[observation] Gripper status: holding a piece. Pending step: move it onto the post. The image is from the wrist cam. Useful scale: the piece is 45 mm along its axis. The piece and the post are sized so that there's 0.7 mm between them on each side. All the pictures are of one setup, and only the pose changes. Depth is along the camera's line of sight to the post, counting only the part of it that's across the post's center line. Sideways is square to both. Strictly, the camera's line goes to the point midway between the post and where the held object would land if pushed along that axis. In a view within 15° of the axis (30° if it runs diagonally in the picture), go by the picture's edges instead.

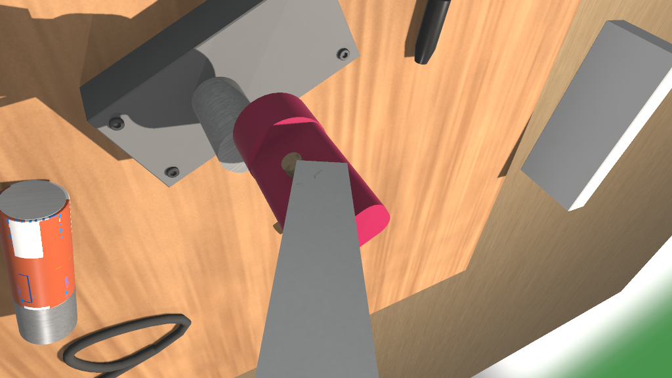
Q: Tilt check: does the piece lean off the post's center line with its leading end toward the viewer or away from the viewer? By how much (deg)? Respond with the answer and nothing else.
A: 0°

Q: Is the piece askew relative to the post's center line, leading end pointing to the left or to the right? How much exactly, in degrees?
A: 0°

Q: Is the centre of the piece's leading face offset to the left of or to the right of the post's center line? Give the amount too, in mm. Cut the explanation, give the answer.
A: right, 9 mm

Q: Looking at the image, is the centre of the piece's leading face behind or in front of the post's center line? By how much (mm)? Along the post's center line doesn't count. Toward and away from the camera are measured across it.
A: in front, 3 mm
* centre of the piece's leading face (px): (271, 127)
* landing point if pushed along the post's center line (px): (271, 126)

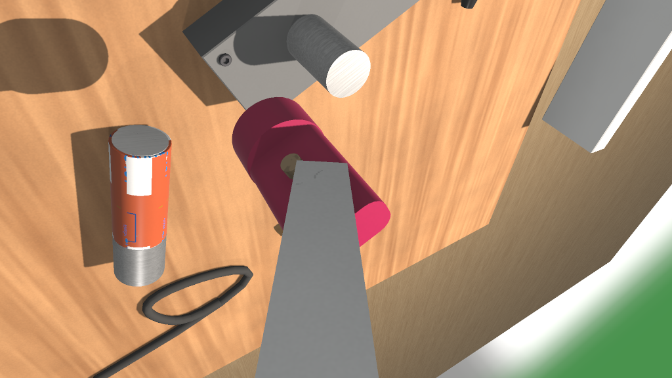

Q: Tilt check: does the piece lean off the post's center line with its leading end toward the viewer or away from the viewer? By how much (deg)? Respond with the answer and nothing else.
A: away, 4°

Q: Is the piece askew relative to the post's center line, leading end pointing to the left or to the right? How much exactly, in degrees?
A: right, 1°

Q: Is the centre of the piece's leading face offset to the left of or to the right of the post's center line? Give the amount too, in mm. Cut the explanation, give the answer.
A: left, 29 mm
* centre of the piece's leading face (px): (270, 132)
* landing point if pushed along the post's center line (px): (256, 114)

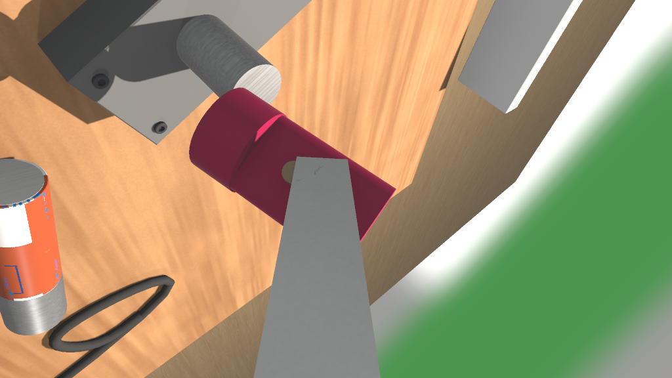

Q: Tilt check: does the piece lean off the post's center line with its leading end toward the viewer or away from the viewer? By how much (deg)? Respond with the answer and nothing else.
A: toward, 16°

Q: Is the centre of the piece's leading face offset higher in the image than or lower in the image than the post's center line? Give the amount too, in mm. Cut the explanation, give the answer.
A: lower, 13 mm

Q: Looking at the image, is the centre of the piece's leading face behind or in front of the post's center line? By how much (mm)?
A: in front, 8 mm
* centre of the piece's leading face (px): (220, 127)
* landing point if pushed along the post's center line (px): (206, 112)

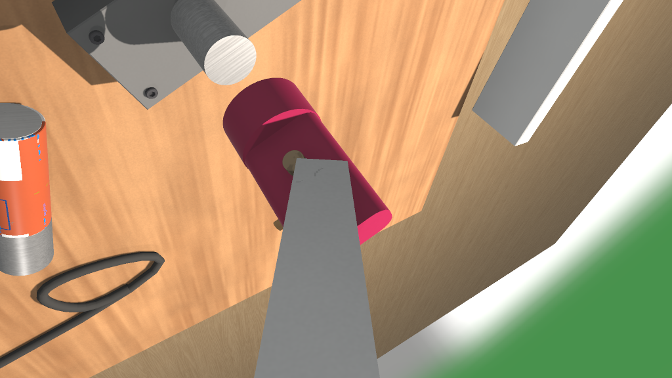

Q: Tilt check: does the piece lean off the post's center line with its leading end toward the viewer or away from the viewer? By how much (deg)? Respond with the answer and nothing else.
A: toward, 5°

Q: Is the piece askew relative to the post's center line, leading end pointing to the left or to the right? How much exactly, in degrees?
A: right, 3°

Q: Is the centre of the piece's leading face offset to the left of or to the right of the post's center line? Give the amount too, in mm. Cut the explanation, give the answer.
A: left, 2 mm

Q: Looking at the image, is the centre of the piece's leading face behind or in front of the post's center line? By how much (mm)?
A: in front, 1 mm
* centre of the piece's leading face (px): (262, 111)
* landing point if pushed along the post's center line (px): (224, 62)

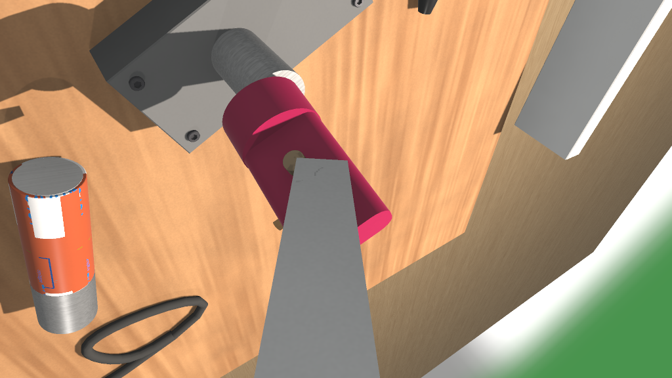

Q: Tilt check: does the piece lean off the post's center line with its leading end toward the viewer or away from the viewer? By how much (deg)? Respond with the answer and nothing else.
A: toward, 9°

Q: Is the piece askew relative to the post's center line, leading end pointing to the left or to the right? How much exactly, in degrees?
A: right, 7°

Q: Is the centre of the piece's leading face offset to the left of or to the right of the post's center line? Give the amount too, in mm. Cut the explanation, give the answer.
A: left, 6 mm

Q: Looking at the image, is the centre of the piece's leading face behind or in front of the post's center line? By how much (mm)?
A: in front, 3 mm
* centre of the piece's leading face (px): (261, 110)
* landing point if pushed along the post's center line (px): (257, 105)

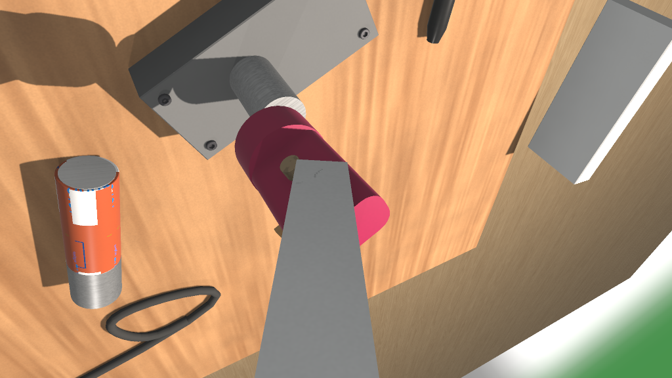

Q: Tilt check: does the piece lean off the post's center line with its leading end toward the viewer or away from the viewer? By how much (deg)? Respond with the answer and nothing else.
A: away, 8°

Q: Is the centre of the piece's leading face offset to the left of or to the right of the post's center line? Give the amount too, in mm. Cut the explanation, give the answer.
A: left, 6 mm

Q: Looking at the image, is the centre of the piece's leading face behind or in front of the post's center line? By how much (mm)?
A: in front, 7 mm
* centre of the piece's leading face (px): (272, 141)
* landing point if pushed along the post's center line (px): (256, 116)

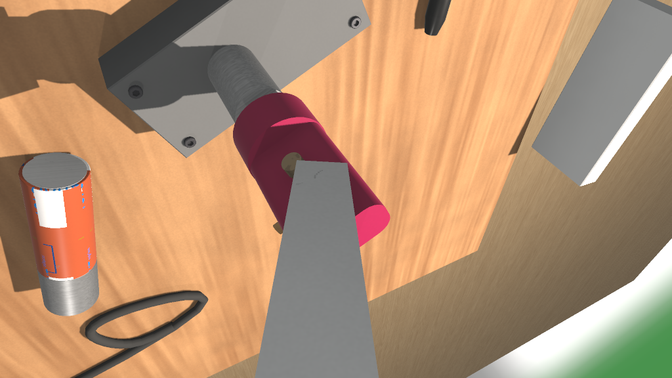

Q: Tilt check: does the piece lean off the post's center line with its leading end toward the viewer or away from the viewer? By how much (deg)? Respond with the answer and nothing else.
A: 0°

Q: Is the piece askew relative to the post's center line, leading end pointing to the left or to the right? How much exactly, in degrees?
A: 0°

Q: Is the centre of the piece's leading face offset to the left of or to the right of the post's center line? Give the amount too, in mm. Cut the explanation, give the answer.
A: 0 mm

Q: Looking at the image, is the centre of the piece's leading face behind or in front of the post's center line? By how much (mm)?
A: 0 mm
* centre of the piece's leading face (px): (271, 127)
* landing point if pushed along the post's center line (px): (262, 113)

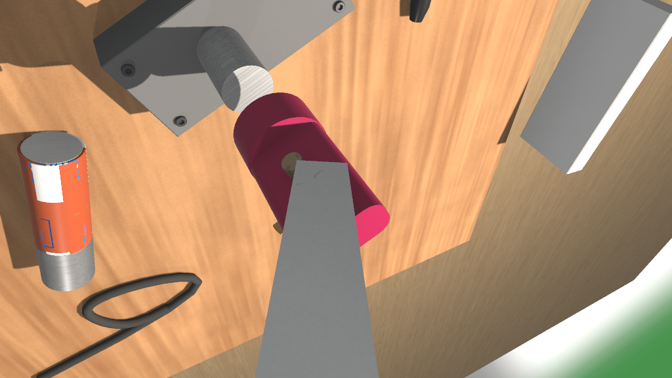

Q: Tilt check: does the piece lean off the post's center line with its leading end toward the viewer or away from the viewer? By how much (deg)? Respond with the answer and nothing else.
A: 0°

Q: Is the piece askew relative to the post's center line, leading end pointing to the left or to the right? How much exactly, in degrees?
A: 0°

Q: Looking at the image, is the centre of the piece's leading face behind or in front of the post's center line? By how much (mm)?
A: behind, 1 mm
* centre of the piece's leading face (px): (272, 127)
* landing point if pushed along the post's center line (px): (248, 91)
